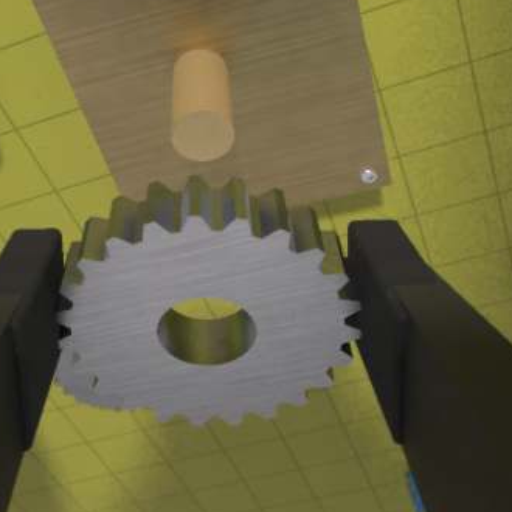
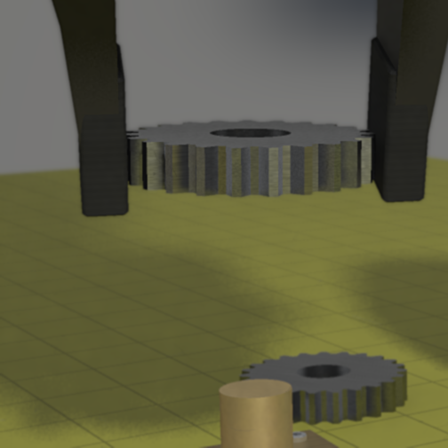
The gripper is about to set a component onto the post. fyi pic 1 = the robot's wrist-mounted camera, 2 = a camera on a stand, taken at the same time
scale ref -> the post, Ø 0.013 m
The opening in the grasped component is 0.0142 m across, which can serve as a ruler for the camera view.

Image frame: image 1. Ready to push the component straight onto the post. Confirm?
Yes. It's lined up and straight, so slide it straight on.
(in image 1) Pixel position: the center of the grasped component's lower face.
(206, 287)
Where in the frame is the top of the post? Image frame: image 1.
(202, 136)
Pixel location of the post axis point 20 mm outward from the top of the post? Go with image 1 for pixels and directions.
(205, 205)
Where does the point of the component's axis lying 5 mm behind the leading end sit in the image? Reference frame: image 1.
(206, 315)
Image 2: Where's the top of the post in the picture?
(255, 388)
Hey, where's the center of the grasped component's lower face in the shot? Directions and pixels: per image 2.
(251, 178)
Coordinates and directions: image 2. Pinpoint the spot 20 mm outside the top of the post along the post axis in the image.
(252, 279)
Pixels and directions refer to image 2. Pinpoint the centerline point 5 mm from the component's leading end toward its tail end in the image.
(250, 150)
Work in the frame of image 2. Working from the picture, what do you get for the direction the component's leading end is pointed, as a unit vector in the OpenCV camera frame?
[-0.02, 0.99, 0.15]
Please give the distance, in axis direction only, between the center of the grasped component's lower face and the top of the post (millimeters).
38.2
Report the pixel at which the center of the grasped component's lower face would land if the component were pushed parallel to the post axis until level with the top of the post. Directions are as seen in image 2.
(257, 388)
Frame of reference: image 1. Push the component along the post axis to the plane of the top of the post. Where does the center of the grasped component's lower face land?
(201, 135)
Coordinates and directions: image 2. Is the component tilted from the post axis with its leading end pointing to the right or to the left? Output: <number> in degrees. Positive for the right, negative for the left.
-1.4
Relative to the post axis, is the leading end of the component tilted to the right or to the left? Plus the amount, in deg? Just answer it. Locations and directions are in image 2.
1.4° left
